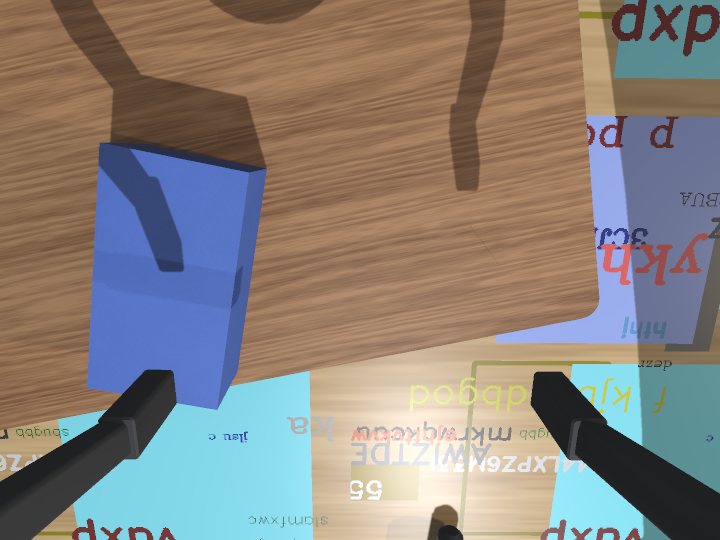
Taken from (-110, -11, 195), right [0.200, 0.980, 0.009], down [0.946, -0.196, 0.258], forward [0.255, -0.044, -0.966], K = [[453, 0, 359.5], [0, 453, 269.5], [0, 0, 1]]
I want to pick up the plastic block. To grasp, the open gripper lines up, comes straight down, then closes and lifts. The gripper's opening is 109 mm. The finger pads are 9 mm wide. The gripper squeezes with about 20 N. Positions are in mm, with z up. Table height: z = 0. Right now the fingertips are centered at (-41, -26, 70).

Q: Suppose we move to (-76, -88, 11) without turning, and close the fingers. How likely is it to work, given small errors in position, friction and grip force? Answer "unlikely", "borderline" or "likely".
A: likely
